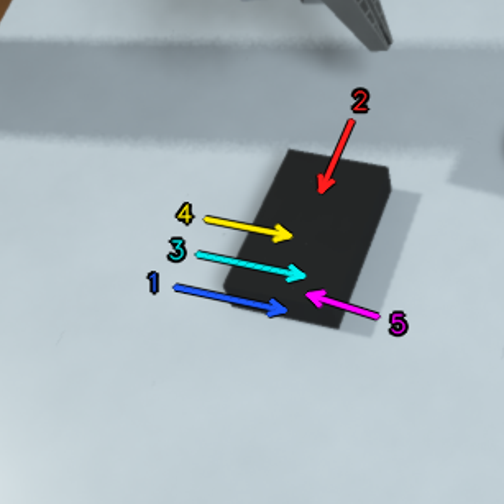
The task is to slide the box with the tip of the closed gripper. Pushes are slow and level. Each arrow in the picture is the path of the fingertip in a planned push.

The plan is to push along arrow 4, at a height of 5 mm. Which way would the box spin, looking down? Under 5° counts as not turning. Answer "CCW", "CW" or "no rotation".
no rotation
